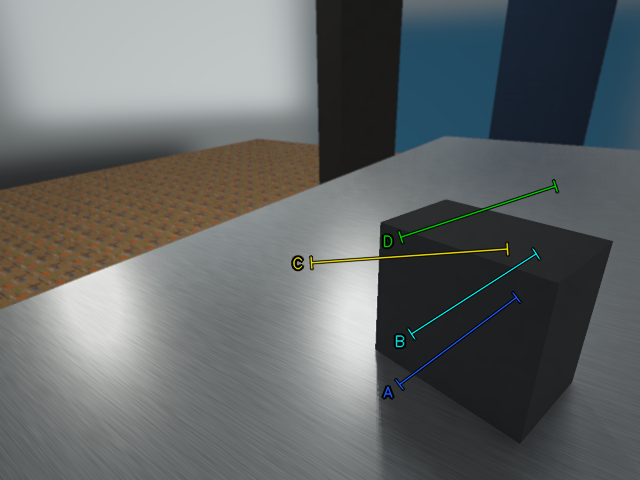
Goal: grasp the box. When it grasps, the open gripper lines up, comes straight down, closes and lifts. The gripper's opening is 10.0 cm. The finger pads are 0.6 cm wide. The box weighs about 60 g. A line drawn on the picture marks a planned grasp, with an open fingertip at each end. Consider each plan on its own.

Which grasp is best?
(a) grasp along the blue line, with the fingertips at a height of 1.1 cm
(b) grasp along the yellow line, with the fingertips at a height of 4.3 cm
(a)

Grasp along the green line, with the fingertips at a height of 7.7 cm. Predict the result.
The fingers miss it, and close on air.
